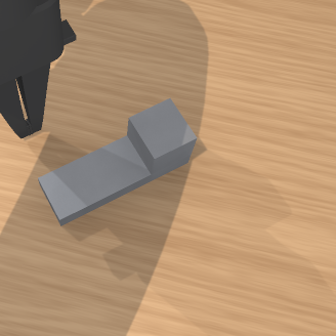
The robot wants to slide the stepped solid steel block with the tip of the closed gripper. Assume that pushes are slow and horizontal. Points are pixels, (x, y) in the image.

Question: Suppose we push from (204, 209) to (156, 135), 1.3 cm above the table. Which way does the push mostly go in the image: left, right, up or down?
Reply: up

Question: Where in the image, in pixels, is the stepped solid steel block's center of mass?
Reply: (131, 158)

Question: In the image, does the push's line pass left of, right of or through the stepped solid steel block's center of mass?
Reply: Right of it

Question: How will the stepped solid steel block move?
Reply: It slides, and turns counterclockwise by about 25° (seen from above).
